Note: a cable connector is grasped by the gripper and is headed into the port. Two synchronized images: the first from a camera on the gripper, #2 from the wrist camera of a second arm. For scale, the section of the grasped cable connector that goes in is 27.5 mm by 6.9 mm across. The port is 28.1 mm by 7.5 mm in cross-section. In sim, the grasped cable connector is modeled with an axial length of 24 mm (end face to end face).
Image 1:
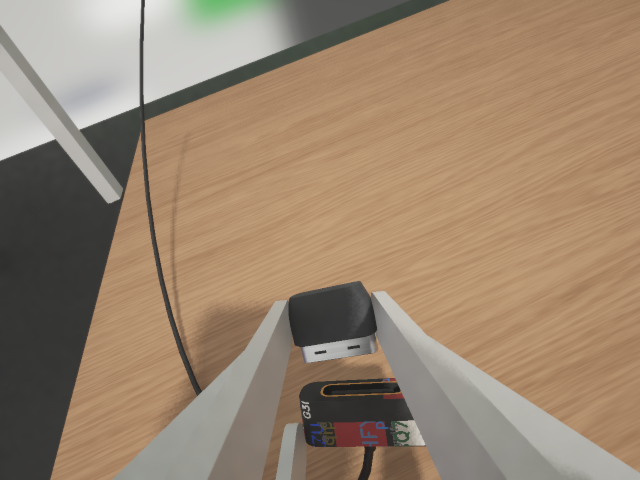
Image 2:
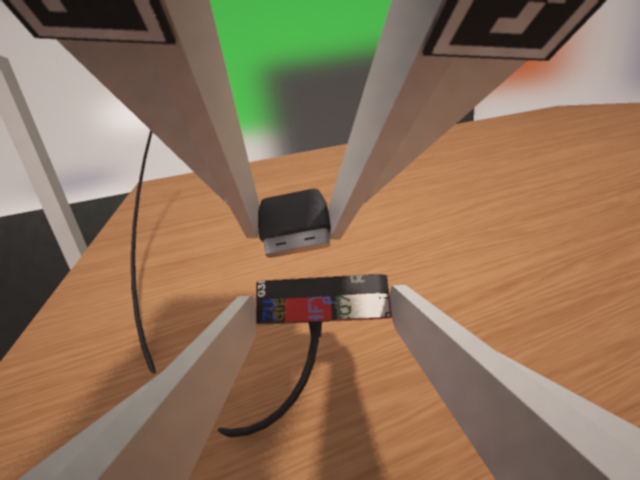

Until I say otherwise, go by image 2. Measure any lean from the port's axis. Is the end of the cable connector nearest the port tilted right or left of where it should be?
right

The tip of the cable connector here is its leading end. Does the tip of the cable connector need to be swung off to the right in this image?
No.

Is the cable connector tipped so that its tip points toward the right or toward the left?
Its tip points toward the right.

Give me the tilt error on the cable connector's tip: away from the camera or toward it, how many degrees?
Toward the camera, 3.2°

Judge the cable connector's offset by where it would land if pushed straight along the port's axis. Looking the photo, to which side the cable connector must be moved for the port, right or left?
Right

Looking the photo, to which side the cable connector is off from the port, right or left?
Left
